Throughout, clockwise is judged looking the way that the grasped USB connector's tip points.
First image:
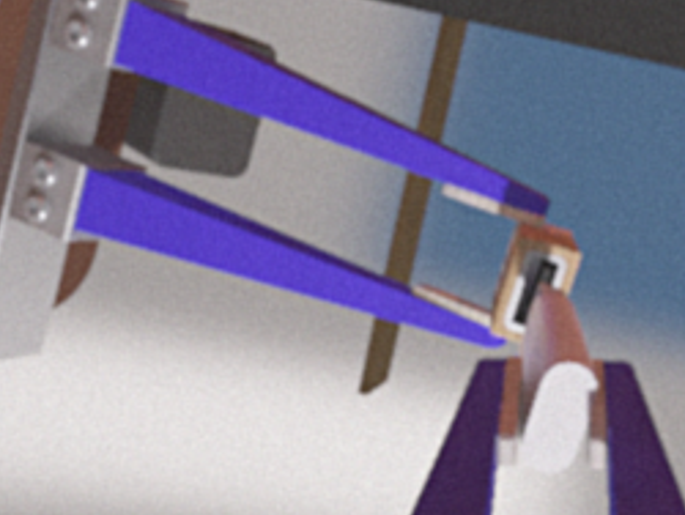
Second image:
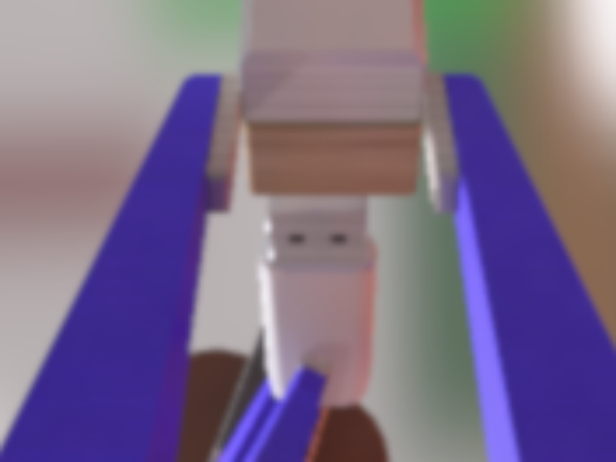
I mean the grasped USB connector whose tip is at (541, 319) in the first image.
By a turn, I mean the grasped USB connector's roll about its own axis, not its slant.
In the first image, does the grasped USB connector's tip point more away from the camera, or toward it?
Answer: Away
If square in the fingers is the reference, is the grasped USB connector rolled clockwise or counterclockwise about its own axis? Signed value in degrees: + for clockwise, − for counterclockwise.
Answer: 16
